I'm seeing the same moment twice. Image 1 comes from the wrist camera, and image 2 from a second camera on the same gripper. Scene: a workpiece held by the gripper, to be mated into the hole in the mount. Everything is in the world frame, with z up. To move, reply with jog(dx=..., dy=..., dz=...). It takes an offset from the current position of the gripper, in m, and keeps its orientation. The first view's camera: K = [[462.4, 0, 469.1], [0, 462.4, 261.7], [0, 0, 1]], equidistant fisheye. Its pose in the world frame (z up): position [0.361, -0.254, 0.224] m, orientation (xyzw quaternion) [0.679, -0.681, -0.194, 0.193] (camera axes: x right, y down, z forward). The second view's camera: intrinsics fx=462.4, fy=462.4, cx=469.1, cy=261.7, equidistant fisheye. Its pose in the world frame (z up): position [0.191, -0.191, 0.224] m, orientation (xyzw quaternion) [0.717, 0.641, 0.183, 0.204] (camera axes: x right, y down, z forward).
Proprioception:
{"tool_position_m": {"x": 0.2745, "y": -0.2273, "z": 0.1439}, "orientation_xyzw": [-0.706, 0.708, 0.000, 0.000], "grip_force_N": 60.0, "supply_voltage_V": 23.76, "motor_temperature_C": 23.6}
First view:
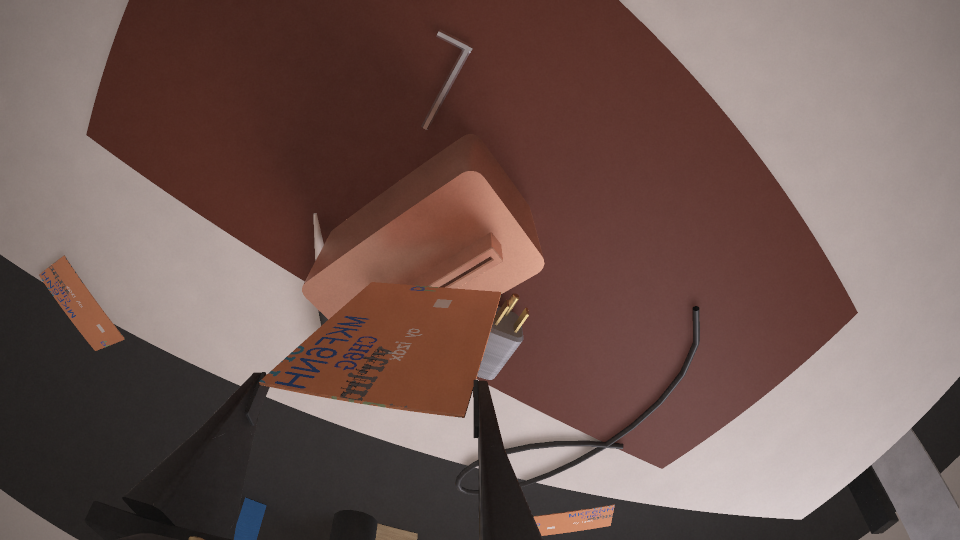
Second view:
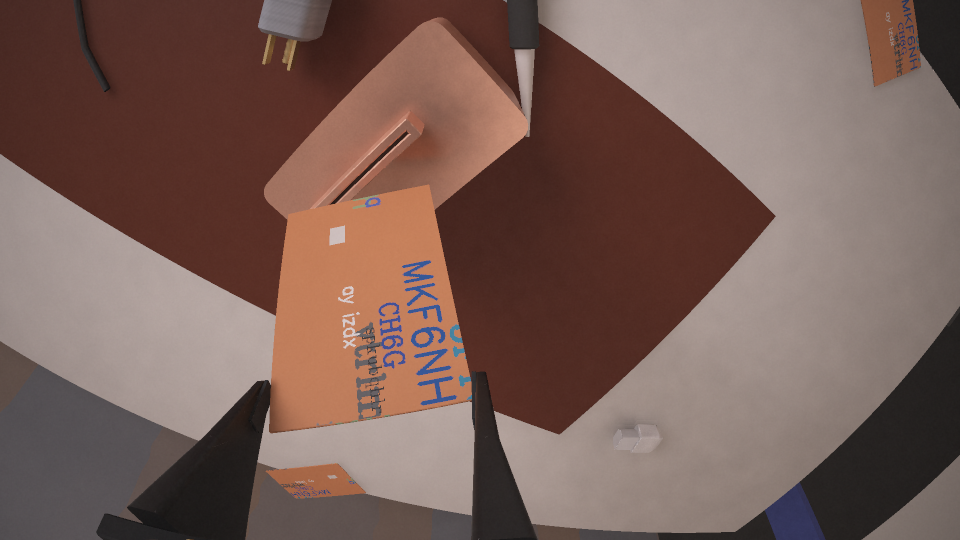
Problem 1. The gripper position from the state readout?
{"x": 0.2745, "y": -0.2273, "z": 0.1439}
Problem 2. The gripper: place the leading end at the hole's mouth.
jog(dx=-0.0053, dy=-0.0006, dz=-0.0054)
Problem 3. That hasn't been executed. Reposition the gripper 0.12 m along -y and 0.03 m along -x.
jog(dx=-0.0300, dy=-0.1200, dz=0.0000)
